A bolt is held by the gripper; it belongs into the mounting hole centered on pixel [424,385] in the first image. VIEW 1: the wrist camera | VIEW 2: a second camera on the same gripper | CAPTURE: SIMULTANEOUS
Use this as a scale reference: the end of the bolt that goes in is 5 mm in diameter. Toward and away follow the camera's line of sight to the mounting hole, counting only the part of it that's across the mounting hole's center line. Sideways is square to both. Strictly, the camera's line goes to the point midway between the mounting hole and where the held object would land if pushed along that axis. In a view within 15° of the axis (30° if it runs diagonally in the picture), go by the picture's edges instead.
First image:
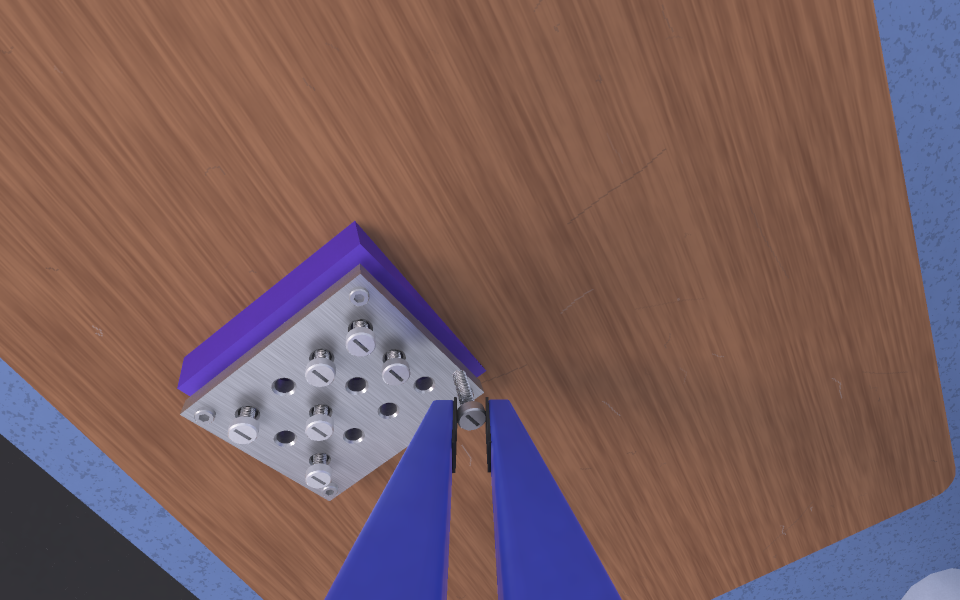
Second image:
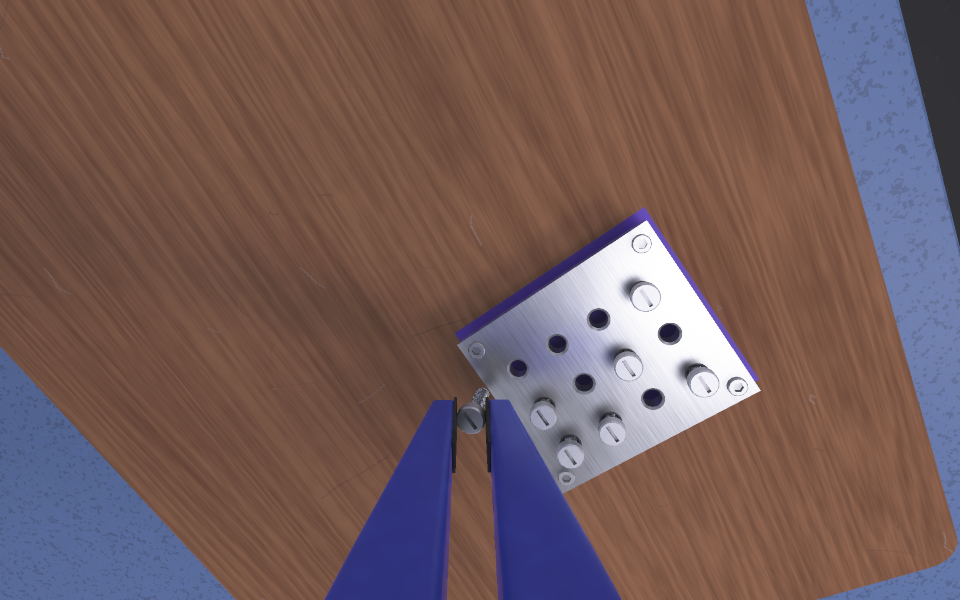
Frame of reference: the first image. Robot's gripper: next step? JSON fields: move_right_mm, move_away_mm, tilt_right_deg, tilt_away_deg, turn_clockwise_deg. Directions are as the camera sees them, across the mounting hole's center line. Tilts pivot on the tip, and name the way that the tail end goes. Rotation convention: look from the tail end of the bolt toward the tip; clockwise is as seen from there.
{"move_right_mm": -13.0, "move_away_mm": 6.0, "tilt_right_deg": 0, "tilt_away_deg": 0, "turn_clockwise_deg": 0}

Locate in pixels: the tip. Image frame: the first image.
[459, 374]

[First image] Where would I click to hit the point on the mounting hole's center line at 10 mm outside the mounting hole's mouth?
[428, 403]

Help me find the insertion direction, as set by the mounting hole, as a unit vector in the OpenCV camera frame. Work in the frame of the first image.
[-0.22, -0.50, 0.83]

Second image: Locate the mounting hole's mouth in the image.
[517, 369]

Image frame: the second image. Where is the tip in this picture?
[482, 393]

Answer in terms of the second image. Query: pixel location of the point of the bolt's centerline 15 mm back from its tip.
[474, 410]

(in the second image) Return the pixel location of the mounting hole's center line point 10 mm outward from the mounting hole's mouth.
[514, 378]

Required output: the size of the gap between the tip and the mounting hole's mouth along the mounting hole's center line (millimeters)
6

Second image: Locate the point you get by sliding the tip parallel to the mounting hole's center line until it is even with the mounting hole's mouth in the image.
[485, 387]

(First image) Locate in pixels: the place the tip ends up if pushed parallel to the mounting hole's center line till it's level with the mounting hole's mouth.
[455, 363]
